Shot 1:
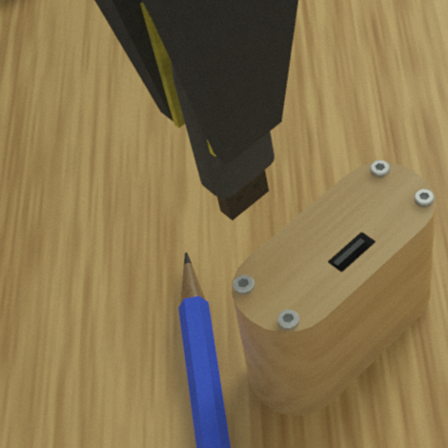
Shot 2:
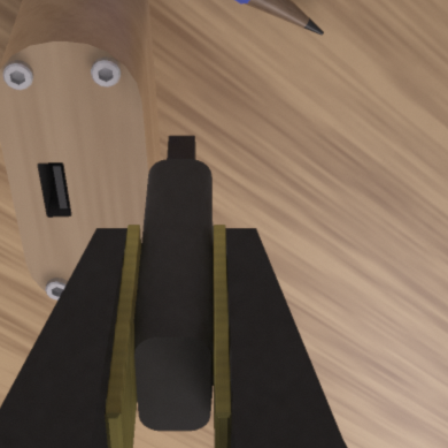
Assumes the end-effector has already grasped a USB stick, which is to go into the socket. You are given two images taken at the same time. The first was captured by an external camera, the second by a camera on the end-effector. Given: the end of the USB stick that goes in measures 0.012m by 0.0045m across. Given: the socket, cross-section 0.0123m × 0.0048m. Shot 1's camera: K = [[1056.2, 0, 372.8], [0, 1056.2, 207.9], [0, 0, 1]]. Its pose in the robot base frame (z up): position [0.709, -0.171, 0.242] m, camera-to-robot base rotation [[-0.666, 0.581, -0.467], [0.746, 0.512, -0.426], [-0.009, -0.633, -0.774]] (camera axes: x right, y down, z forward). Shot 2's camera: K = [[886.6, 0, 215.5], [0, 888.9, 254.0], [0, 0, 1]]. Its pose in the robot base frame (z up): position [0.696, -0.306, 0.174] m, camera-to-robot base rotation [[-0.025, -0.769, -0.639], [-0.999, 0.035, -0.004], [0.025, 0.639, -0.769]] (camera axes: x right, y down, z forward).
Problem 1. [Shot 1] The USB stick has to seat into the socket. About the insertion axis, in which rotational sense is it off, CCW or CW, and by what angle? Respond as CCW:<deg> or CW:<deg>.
CW:2
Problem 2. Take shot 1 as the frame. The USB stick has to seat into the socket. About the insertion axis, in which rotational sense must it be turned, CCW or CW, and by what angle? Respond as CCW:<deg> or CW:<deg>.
CCW:2
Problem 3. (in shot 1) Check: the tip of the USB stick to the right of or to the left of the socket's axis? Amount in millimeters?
left, 24.0 mm
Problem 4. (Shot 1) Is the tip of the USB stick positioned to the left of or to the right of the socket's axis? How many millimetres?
left, 24.0 mm
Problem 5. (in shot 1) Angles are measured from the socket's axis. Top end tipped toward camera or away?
toward
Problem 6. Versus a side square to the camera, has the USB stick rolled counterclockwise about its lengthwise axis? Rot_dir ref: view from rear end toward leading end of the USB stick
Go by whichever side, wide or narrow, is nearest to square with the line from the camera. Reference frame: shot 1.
yes
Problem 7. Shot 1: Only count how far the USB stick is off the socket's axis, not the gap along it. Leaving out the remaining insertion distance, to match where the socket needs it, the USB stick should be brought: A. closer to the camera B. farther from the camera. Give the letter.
A
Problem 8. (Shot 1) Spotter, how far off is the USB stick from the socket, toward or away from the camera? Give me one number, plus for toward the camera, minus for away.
-11.1 mm
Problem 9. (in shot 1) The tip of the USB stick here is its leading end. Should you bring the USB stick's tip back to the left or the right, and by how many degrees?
The left, 2°
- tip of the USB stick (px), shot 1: (244, 201)
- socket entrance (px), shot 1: (351, 251)
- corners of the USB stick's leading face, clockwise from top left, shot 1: (219, 211), (257, 181), (269, 191), (232, 221)
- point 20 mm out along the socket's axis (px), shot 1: (349, 198)
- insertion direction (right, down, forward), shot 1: [0.01, 0.63, 0.77]
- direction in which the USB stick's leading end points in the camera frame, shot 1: [0.03, 0.59, 0.80]
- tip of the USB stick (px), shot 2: (182, 165)
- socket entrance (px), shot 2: (54, 190)
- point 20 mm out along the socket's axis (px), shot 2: (41, 260)
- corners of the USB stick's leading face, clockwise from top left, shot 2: (168, 134), (195, 134), (196, 195), (170, 195)
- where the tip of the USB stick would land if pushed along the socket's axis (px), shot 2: (182, 135)
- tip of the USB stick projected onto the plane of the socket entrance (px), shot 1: (248, 225)
